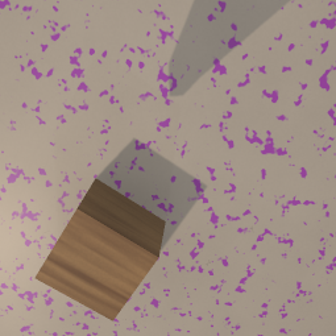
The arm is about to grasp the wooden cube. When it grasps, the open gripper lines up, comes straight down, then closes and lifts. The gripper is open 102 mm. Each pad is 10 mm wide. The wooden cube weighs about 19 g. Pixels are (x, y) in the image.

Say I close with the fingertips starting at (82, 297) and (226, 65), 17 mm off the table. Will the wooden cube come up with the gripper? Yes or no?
Yes
